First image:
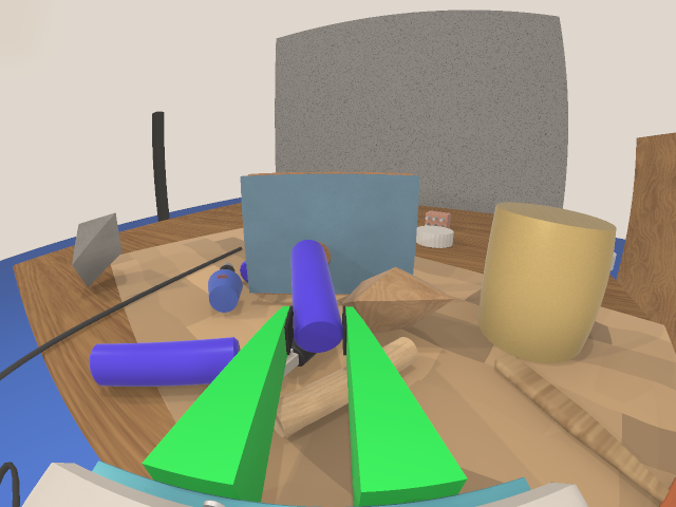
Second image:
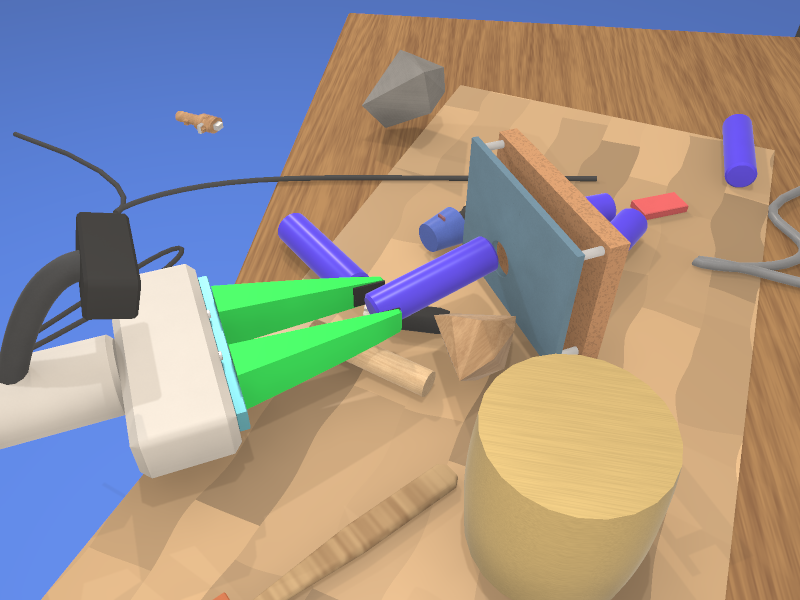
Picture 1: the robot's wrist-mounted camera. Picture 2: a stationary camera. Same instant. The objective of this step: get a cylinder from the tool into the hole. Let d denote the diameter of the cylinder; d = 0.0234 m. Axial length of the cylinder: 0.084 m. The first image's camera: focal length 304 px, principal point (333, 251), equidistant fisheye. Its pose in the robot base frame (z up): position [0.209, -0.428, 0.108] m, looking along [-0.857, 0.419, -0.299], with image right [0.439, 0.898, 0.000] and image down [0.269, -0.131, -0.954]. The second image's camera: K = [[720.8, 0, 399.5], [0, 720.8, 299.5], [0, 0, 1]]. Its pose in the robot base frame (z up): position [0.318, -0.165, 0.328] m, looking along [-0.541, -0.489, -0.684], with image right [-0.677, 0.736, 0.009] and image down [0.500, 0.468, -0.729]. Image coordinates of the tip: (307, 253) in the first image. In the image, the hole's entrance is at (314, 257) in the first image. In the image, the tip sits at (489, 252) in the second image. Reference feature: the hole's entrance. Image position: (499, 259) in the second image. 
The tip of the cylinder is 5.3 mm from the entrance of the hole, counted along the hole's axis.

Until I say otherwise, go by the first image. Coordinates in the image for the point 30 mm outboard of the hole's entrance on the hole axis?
(311, 272)
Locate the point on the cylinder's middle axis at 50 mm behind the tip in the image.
(313, 296)
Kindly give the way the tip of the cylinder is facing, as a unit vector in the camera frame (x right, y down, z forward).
[-0.14, -0.45, 0.88]
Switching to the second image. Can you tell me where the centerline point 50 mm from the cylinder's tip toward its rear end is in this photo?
(420, 287)
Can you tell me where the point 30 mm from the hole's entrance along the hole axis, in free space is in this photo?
(455, 270)
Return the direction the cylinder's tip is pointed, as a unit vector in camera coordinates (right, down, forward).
[0.86, -0.45, 0.24]
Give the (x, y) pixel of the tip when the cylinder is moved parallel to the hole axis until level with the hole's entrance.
(497, 250)
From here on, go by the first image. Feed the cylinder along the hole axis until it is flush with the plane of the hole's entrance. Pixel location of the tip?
(308, 251)
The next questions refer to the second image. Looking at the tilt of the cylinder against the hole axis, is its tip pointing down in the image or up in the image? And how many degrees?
Up, 12 degrees
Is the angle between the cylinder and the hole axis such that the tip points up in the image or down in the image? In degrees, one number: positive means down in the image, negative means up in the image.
-12
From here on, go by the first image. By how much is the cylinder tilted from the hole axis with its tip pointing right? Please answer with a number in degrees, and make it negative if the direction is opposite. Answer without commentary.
-10
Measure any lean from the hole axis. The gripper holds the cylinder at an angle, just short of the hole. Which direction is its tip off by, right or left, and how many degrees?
Left, 10 degrees
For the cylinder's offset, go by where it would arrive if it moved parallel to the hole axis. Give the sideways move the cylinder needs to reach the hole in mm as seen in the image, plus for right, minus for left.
+4.7 mm
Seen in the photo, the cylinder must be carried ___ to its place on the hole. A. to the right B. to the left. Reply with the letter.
A
